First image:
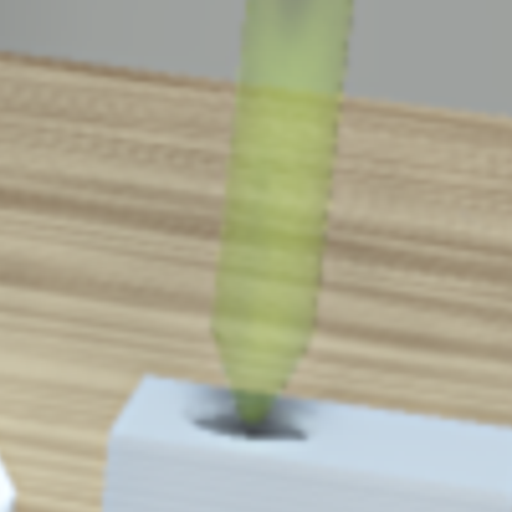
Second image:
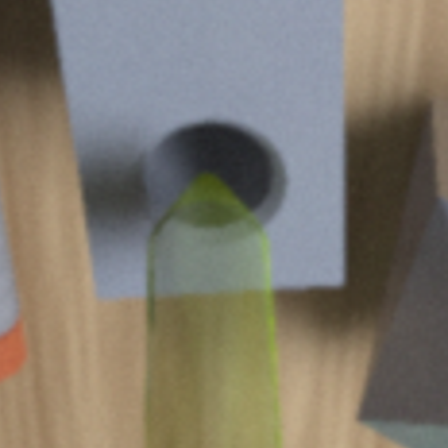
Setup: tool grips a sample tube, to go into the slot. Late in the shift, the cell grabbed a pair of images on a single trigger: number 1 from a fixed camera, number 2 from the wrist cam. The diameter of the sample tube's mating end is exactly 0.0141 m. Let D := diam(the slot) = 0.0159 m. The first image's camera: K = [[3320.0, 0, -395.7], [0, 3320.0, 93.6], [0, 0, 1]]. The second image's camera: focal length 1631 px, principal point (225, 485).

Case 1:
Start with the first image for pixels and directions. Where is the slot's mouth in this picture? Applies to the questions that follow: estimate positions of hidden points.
(251, 421)

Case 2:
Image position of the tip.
(251, 419)

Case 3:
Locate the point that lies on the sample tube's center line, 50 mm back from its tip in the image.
(292, 66)

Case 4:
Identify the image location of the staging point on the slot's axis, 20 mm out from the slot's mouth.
(265, 281)

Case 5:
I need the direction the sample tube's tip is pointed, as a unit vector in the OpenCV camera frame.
[-0.08, 0.98, 0.19]

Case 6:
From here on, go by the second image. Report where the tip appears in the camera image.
(206, 185)

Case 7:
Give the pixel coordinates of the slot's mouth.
(209, 184)

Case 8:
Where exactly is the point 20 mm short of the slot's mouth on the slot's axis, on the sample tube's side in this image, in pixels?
(213, 290)

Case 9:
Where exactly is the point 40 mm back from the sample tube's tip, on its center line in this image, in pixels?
(212, 411)

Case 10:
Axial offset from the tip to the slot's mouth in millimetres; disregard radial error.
0.2 mm

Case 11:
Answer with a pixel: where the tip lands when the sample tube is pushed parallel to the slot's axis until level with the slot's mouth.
(206, 184)

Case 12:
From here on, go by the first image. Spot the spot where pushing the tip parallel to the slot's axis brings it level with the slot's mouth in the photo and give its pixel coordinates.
(251, 420)

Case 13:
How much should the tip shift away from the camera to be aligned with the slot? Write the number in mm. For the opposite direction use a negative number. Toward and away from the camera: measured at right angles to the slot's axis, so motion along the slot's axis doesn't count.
-0.3

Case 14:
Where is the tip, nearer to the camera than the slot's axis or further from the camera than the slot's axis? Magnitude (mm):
further, 0.3 mm
